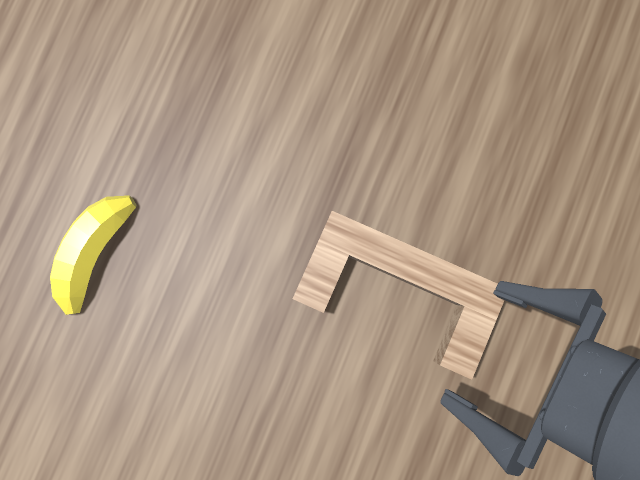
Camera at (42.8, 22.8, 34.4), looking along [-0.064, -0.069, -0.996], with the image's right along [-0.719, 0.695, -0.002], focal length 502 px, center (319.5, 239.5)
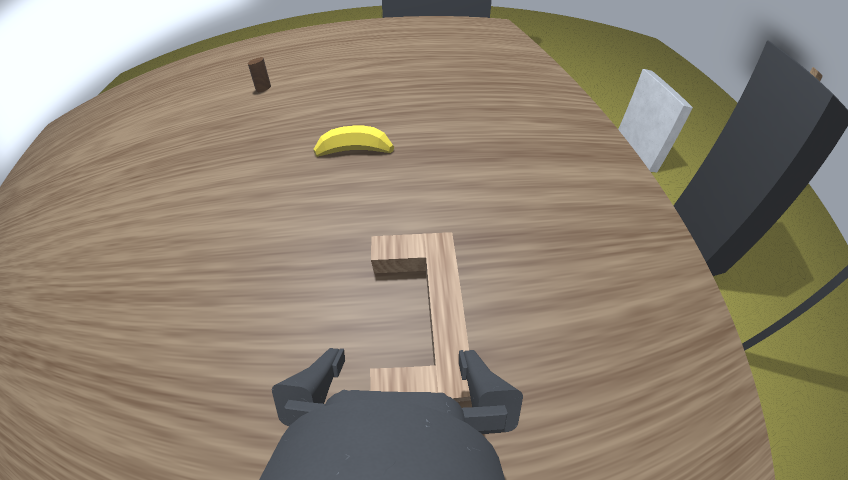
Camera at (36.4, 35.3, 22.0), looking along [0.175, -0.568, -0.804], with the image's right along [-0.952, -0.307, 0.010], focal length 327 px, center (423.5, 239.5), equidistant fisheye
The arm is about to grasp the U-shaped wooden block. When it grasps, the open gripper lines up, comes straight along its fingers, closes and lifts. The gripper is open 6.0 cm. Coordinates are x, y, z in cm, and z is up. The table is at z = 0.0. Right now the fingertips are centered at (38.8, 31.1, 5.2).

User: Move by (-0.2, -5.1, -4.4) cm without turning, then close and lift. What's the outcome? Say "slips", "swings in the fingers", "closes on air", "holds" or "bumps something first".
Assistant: holds

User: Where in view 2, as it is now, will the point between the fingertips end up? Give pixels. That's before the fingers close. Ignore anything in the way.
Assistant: (430, 308)
